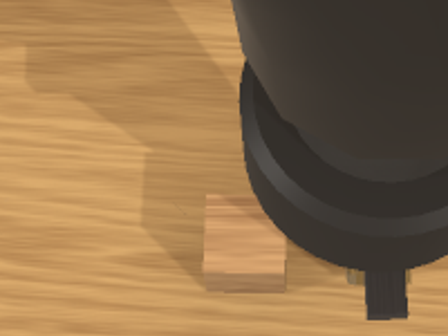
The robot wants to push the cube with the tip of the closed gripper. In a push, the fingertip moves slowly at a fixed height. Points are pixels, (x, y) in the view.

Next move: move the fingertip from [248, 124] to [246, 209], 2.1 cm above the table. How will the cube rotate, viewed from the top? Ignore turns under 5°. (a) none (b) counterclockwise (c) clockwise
a
